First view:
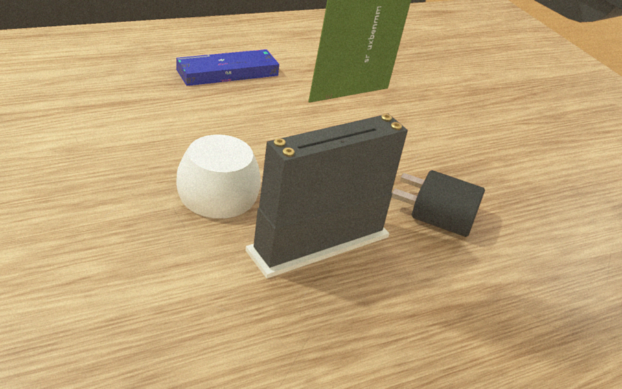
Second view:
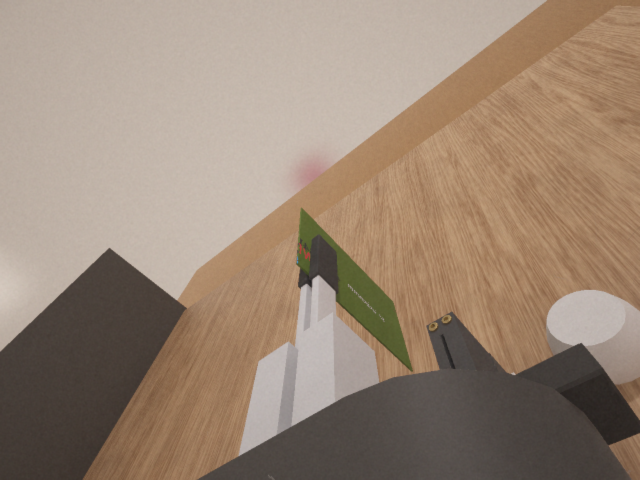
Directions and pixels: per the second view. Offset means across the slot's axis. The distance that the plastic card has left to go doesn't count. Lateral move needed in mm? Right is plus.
6.9 mm

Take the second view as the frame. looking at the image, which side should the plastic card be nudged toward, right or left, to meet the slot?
right

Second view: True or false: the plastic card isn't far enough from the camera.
False

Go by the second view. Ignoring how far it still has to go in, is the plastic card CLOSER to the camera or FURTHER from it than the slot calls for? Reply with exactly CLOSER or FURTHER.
FURTHER

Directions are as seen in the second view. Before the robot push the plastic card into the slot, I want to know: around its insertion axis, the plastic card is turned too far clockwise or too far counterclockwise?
Too far counterclockwise

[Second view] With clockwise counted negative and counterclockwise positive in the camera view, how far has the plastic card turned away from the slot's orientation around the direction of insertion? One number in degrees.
+2°

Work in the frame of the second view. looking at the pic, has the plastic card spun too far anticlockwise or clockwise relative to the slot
anticlockwise

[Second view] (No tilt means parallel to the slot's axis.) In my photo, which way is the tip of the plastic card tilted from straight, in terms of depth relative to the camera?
Away from the camera
